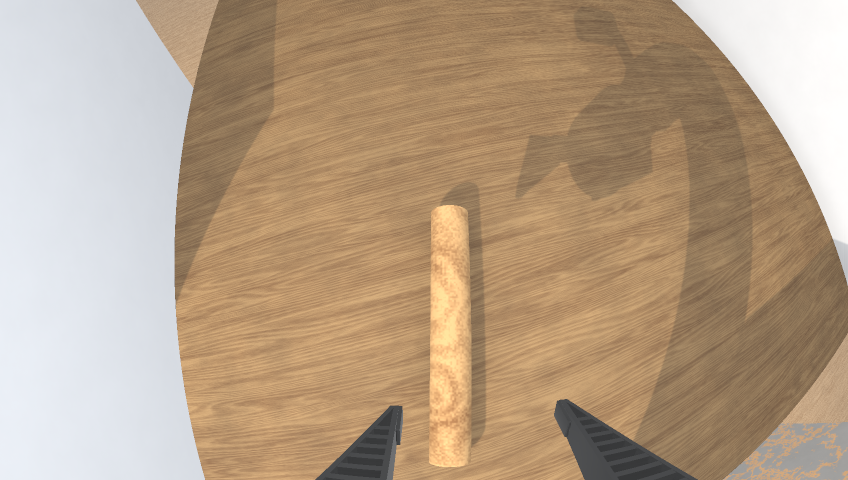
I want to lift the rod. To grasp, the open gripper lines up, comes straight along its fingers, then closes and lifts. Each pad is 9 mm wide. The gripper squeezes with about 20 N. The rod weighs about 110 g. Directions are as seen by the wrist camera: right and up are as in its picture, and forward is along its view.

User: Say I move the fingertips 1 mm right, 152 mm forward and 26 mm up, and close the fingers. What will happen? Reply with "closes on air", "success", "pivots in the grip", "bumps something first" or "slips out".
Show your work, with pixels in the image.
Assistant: Open fingertips: [414, 297] and [493, 297]
Their height above the table: 14 mm
Way in: clear.
The fingers overlap it by 24 mm from their tips.
Width at the pads: 33 mm
Once gripped, the pads press on it head-on.
Weight: about 110 g
Center of mass: [450, 333]
The pads can hold that.
Answer: success
